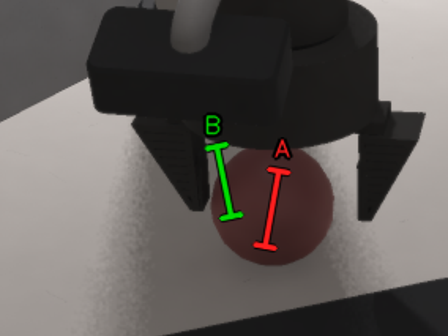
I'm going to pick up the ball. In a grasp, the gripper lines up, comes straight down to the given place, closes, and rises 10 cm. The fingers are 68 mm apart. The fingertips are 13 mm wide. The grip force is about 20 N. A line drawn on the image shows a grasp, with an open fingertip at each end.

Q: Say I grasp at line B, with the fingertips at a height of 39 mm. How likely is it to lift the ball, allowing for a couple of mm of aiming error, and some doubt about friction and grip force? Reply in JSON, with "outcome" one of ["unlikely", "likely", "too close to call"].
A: {"outcome": "unlikely"}
